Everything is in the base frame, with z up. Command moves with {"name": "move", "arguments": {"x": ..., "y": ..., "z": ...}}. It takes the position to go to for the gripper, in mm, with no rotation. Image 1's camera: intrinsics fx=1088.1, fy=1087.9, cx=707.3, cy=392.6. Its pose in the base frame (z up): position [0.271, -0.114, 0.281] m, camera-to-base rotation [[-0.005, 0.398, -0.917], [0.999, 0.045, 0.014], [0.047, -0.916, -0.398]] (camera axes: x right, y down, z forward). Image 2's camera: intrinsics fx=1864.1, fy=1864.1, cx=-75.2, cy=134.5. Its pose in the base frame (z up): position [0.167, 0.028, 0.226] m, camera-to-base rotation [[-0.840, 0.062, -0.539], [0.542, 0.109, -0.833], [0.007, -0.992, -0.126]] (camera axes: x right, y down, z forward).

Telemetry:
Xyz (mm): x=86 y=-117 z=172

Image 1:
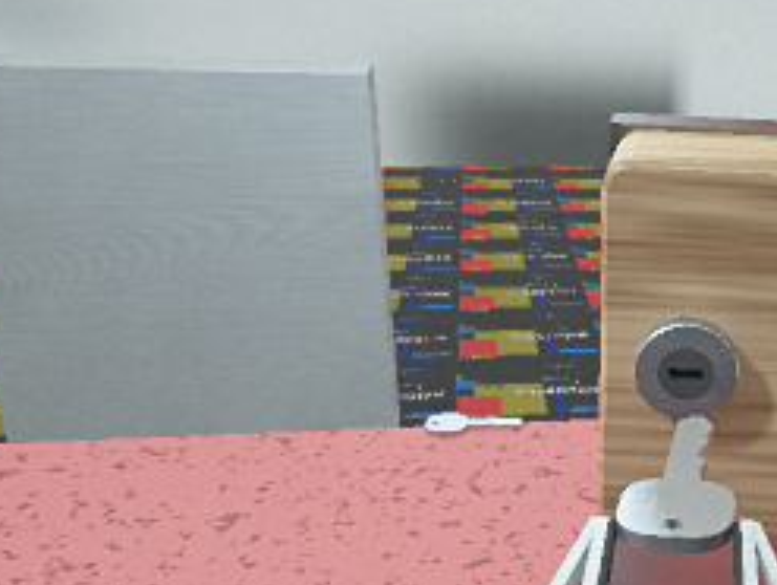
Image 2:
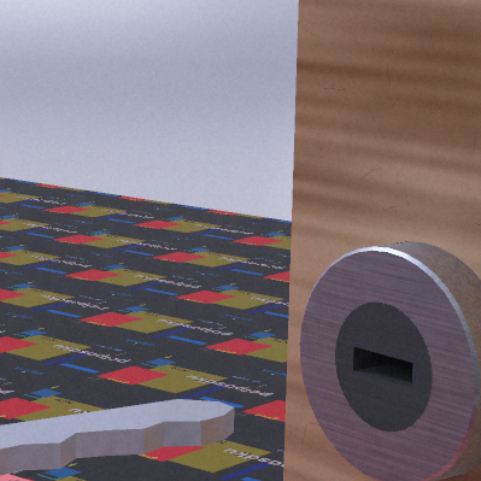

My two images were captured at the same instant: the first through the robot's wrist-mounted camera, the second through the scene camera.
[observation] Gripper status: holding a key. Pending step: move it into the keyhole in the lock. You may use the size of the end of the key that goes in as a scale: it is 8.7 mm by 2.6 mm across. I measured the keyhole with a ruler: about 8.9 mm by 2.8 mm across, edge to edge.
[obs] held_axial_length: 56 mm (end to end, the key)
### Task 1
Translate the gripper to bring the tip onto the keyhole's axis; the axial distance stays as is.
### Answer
{"name": "move", "arguments": {"x": 86, "y": -120, "z": 173}}

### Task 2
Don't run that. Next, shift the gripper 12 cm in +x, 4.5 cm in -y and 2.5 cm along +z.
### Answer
{"name": "move", "arguments": {"x": 206, "y": -162, "z": 197}}
